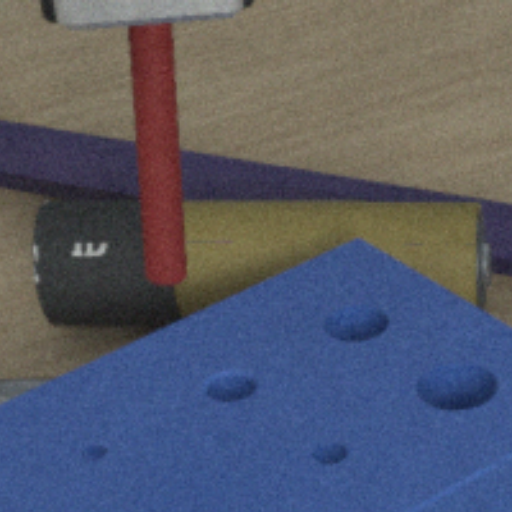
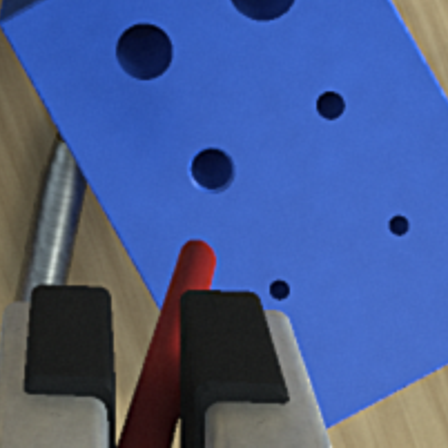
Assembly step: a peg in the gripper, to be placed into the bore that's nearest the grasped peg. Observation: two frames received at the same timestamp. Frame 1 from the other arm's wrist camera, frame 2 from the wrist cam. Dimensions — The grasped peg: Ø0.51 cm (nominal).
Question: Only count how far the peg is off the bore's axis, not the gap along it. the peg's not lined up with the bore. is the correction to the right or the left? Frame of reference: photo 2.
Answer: to the right

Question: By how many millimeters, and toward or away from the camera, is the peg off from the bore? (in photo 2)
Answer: 4.5 mm away from the camera.

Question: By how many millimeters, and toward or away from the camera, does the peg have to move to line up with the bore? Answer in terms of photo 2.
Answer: 4.5 mm toward the camera.

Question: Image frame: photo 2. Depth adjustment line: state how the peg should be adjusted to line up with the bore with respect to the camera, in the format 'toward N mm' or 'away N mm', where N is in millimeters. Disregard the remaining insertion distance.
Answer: toward 4.5 mm

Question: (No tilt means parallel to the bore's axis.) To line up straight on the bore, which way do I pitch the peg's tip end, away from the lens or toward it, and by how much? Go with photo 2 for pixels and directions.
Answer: Toward the lens, 10°

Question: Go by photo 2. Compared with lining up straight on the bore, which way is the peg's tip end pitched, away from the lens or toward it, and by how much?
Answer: Away from the lens, 10°

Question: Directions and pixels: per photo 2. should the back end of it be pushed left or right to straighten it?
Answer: right
